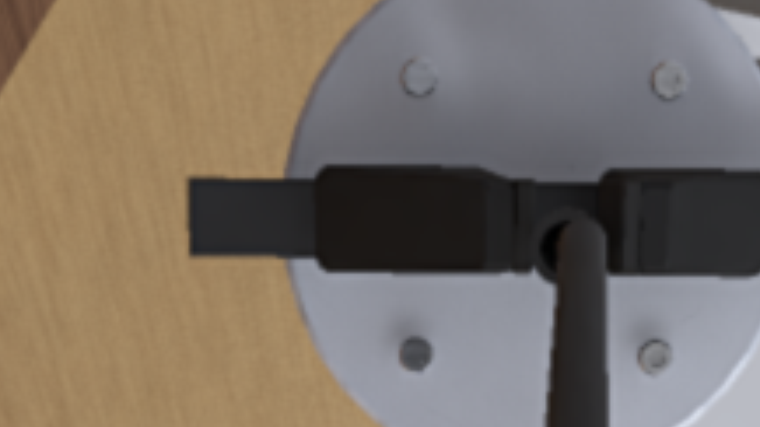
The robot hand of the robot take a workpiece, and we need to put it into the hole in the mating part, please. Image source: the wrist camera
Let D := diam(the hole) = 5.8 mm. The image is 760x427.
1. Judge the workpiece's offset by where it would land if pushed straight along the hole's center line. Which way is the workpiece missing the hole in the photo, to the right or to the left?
It's missing it to the right.
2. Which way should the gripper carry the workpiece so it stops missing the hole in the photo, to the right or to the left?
It should carry it to the left.
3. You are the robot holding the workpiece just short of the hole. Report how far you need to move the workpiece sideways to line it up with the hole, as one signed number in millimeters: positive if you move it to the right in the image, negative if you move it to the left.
-1.8 mm
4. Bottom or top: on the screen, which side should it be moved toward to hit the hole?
bottom
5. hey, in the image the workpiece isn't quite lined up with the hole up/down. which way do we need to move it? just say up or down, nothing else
down
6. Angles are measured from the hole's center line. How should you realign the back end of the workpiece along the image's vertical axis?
Tilt it up
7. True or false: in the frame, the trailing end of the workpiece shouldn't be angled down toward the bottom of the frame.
True
